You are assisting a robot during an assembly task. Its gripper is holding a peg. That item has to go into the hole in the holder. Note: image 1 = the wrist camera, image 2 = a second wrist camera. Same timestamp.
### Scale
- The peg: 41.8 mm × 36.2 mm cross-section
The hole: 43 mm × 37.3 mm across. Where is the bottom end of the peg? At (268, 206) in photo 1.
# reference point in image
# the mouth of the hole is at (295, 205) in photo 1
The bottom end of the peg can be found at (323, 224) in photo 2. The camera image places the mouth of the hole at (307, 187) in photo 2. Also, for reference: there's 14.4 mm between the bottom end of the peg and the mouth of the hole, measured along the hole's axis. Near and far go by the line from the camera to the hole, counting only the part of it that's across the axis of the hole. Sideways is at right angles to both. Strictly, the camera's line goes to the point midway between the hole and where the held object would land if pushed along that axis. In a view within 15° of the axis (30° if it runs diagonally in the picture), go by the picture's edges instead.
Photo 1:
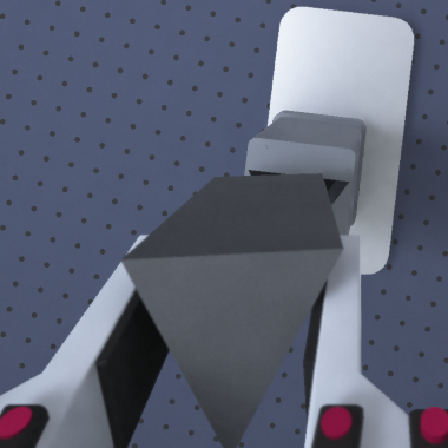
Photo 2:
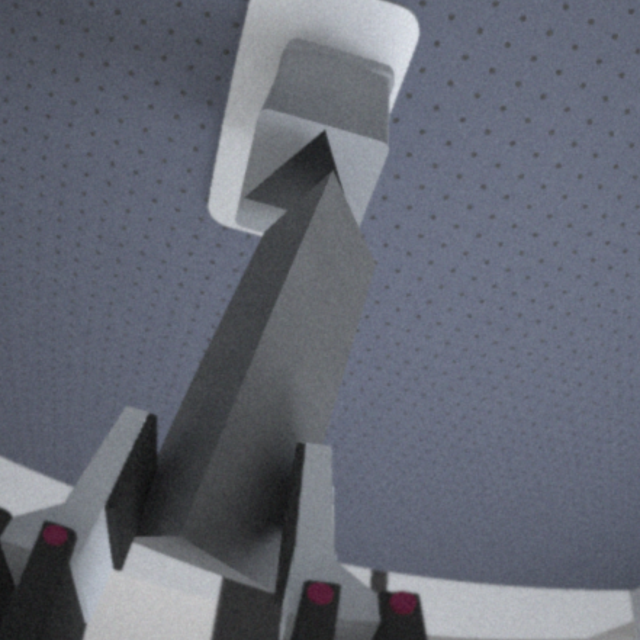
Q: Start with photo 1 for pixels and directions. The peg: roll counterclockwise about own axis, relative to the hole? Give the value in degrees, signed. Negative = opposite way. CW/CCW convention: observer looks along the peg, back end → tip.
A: 7

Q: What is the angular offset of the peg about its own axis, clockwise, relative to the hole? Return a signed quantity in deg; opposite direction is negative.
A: -7

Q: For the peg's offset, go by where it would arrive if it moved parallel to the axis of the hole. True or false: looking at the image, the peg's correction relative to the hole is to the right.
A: True

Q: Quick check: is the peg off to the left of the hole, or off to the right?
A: It's off to the left.

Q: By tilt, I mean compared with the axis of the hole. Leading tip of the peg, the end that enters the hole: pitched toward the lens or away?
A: Away

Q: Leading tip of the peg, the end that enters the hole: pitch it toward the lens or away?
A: Toward the lens

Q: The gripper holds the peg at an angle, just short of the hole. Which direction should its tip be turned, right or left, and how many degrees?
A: Right, 4 degrees
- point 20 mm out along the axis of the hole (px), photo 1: (286, 221)
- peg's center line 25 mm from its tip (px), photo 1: (264, 219)
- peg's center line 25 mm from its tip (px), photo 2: (302, 277)
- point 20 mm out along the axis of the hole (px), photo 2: (299, 220)
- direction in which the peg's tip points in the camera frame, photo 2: [0.23, -0.66, 0.71]
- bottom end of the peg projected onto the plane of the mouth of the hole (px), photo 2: (327, 200)
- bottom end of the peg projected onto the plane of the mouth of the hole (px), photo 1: (276, 195)

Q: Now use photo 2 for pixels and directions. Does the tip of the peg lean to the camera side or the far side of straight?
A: It leans to the camera side, by 7°.

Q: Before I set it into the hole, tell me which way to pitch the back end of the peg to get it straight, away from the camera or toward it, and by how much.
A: Toward the camera by 7°
